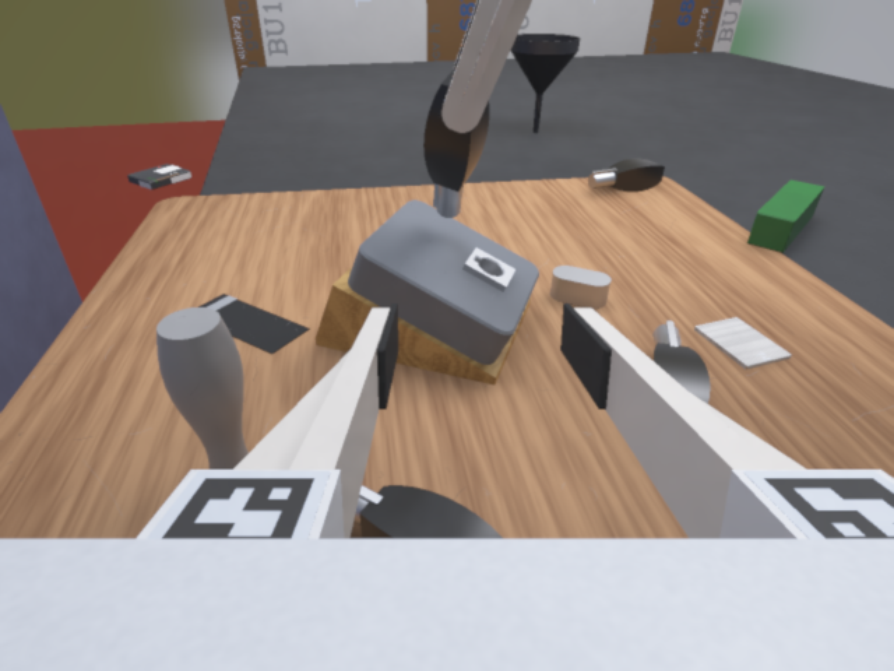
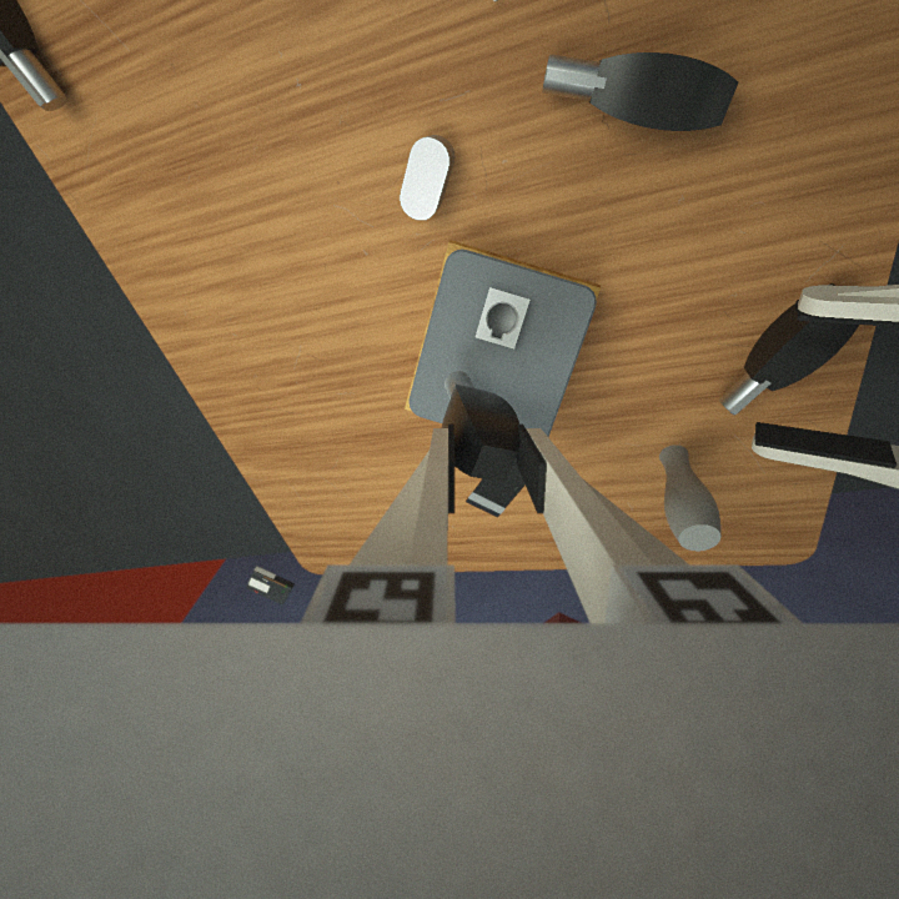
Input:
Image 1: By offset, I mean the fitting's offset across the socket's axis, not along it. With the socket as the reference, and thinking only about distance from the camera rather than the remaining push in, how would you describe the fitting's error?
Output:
Further from the camera than the target

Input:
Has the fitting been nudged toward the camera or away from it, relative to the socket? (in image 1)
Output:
Away from it

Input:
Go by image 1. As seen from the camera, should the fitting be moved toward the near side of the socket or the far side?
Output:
near

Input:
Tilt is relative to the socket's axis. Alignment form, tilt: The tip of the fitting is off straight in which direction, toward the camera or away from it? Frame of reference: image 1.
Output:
The tip is off straight by 17° away from the camera.

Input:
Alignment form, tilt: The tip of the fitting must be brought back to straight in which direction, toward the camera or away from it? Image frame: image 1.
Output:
The tip must be brought back 17° toward the camera.

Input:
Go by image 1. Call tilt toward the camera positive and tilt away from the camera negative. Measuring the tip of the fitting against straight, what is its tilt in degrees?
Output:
-17°

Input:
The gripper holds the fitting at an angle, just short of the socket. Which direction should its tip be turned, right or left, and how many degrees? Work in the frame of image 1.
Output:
Left, 13 degrees

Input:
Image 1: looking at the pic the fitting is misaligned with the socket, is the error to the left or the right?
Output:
to the left

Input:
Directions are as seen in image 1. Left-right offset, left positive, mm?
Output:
27.3 mm

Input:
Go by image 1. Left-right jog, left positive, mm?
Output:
-27.3 mm
